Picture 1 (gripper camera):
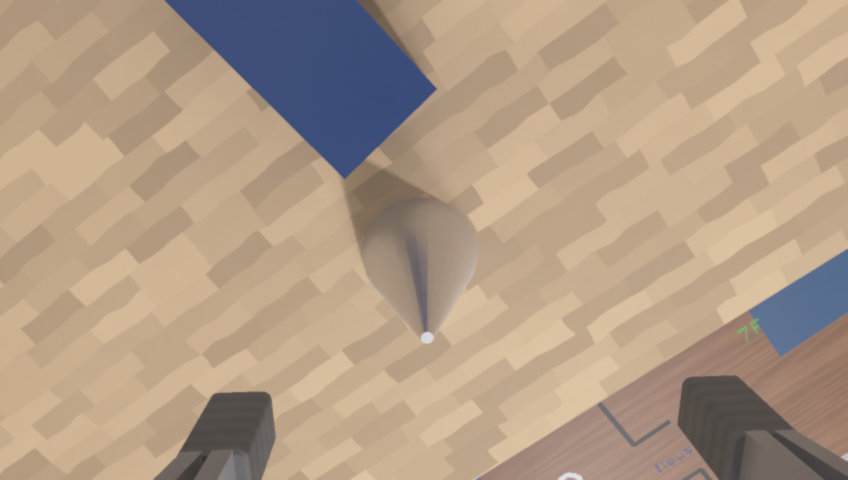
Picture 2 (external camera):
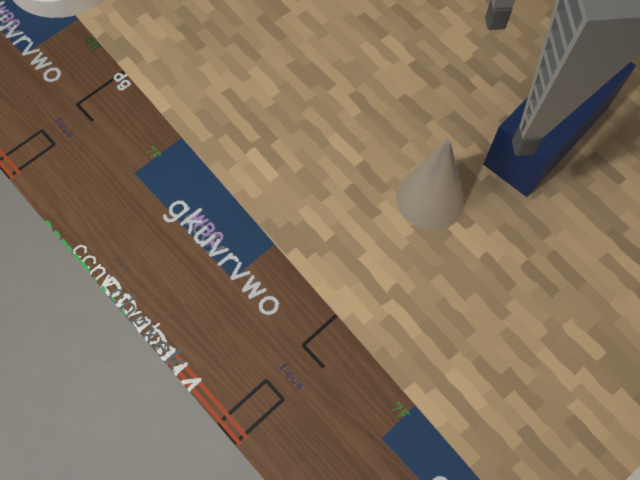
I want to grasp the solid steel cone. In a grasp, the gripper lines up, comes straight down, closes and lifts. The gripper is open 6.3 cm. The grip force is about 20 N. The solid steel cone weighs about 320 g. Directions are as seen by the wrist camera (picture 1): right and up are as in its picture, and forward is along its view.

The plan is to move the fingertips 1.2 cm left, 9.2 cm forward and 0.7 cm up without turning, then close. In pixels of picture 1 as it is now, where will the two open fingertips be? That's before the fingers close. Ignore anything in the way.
(311, 303) and (510, 297)

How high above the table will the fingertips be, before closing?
4.3 cm

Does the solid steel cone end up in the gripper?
Yes.
